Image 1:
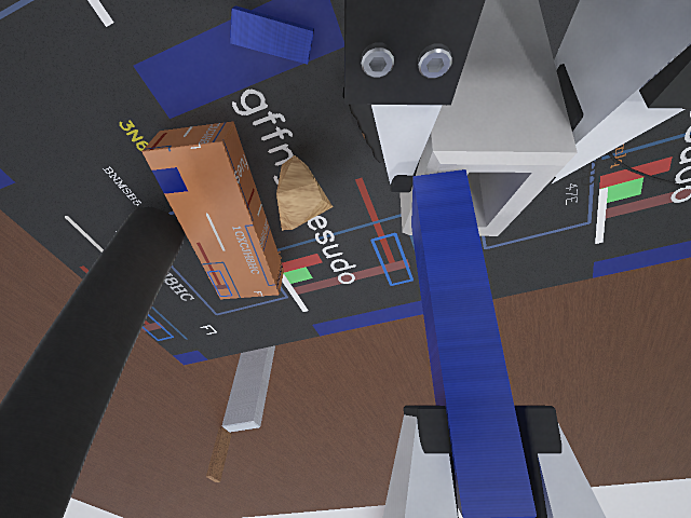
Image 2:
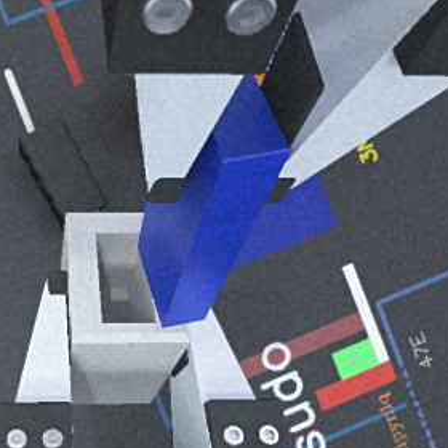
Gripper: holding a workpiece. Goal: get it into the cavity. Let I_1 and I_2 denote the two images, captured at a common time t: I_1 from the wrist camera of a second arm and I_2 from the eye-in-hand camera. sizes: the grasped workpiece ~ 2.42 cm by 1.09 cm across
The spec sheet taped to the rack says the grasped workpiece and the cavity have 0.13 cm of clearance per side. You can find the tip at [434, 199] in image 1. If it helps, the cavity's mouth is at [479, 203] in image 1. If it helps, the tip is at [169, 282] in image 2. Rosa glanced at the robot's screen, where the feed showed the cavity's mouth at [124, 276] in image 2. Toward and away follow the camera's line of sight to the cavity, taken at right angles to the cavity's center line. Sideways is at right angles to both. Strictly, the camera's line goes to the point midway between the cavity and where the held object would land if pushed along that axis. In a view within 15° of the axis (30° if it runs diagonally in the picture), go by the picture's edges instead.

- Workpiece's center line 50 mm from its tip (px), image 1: [472, 428]
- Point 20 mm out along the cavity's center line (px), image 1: [489, 281]
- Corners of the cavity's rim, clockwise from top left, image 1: [469, 171], [532, 172], [486, 227], [438, 226]
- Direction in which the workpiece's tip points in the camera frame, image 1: [-0.06, -0.93, 0.35]
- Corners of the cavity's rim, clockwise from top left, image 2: [95, 232], [144, 232], [155, 322], [101, 323]
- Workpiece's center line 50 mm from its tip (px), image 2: [214, 149]
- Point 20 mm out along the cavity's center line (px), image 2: [137, 233]
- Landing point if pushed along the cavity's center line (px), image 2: [169, 283]
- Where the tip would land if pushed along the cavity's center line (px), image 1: [434, 198]
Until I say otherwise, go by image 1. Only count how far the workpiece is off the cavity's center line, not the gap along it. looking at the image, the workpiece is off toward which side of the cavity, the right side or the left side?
the left side
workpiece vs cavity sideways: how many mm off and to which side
10.0 mm, left
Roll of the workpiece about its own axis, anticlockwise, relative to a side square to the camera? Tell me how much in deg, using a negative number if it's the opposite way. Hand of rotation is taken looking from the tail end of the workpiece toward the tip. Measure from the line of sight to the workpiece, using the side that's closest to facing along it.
-9
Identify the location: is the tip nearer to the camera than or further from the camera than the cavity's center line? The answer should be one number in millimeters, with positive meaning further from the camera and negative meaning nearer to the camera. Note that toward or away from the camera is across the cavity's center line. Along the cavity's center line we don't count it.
-6.0
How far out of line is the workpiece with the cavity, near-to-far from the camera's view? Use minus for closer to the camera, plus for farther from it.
-6.0 mm
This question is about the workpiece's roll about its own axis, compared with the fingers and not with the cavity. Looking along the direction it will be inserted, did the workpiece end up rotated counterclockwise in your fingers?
Yes
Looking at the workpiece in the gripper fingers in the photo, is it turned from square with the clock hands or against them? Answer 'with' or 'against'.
against
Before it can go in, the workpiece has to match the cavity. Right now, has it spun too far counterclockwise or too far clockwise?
counterclockwise
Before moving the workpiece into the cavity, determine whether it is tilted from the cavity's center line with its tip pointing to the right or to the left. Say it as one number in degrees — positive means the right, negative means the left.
-3
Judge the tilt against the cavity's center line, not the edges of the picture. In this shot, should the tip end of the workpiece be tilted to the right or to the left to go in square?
It should be tilted to the right.
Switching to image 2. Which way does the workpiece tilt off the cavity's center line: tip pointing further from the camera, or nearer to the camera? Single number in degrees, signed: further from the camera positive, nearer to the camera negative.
1
